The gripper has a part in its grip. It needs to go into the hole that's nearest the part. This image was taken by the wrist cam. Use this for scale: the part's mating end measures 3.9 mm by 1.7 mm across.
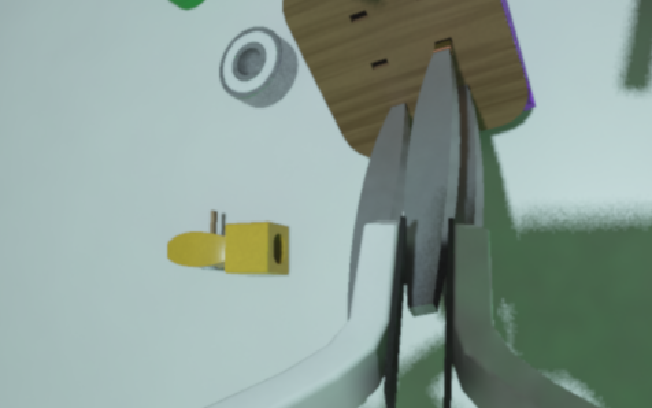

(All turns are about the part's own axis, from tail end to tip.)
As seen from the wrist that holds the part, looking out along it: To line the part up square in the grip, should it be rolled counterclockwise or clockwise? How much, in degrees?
21.8 deg clockwise

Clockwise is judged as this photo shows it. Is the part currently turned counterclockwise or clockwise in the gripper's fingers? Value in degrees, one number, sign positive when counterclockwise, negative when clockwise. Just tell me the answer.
+21.8
